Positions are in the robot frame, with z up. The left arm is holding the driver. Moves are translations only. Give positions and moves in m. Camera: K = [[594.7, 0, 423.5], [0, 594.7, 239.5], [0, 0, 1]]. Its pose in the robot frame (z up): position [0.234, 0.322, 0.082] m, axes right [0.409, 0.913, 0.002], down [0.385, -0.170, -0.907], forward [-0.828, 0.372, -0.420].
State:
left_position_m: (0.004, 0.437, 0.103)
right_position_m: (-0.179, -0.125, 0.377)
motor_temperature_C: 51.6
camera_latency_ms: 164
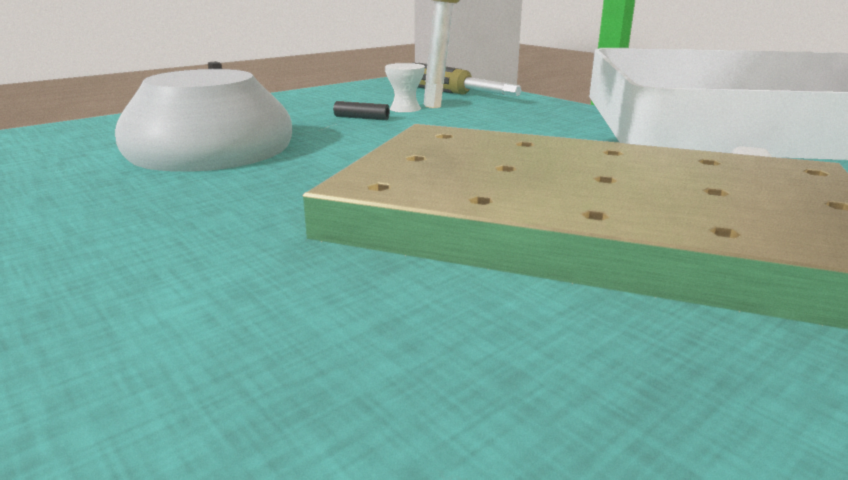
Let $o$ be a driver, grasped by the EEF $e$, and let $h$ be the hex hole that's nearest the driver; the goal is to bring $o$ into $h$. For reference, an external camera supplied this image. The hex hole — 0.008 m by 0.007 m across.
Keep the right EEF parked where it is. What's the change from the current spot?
(0.000, 0.000, 0.000)
